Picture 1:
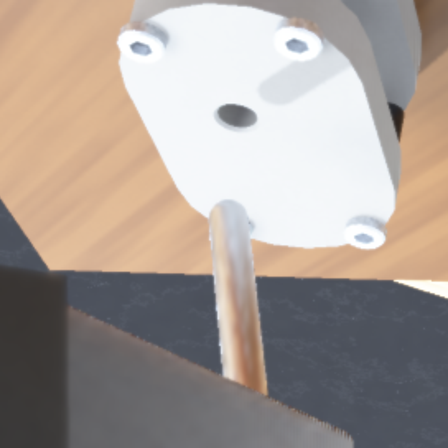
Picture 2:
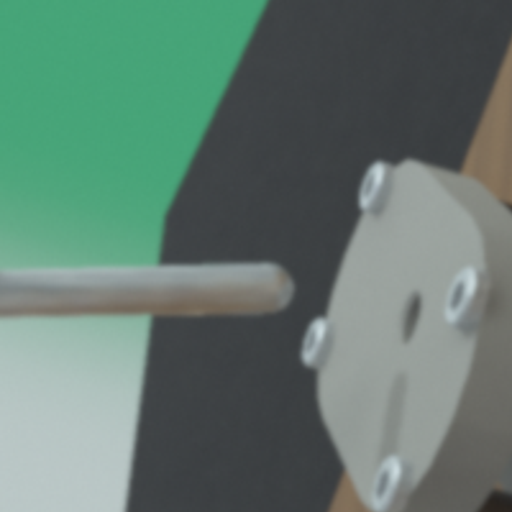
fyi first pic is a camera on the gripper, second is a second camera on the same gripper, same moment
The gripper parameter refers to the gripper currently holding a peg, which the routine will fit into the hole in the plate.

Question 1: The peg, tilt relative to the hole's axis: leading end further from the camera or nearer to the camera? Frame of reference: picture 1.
further
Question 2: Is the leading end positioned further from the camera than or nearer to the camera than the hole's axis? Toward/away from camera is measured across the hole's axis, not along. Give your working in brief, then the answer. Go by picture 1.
Picture 1: leading end at (226, 203), hole at (237, 118)
Picture 2: leading end at (291, 287), hole at (408, 319)
Let g be the gap along the axis, d the offset away from picture 1's camera, and s the offset to the right in picture 1
s ≈ 1.1 mm
In picture 1 it looks 10.3 mm out along the axis: 0.83 g + 0.56 d = 10.3
In picture 2 it looks 0.2 mm across the axis (down is positive): -0.59 d + 0.81 s = 0.2
Solving: g = 11.6 mm, d = 1.2 mm
Final answer: further
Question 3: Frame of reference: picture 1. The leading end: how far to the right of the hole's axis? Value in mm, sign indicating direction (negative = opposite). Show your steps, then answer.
Leading end at (226, 203), hole at (237, 118)
Gap along the axis ≈ 11.7 mm
Pushed straight in, it lands at (244, 125)
Its miss has a component of 8.7 px to the right
Scale that way ≈ 7.98 px/mm
Offset = 8.7 / 7.98 = 1.1 mm
Final answer: 1.1
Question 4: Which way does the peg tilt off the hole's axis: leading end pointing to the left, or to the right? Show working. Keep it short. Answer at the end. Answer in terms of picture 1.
Leading end at (226, 203)
20 mm back along its center line: (240, 337)
If it were straight, that would be at (195, 347)
The difference has a component of 42.0 px to the right
At about 8.53 px/mm, that's 42.0 / 8.53 = 4.9 mm
Its tail end leans asin(4.9 / 20) = 14° that way, so its leading end points to the left
Final answer: left
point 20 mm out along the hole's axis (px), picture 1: (206, 255)
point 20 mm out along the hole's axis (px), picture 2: (215, 263)
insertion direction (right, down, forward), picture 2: [0.96, 0.27, 0.01]
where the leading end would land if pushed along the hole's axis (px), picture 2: (403, 320)
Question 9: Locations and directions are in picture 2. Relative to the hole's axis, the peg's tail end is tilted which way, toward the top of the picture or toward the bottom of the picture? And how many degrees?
down, 17 degrees
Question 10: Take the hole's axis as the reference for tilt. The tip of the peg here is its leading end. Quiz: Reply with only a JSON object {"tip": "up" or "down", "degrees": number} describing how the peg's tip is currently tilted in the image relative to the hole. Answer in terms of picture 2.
{"tip": "up", "degrees": 17}
